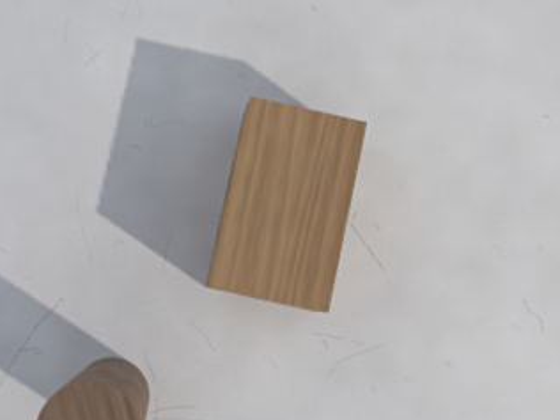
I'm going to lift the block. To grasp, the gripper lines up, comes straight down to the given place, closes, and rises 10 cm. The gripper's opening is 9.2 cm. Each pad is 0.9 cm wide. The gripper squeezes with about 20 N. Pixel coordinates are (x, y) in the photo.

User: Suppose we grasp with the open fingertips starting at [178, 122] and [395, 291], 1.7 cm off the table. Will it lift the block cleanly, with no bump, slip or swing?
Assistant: Yes.
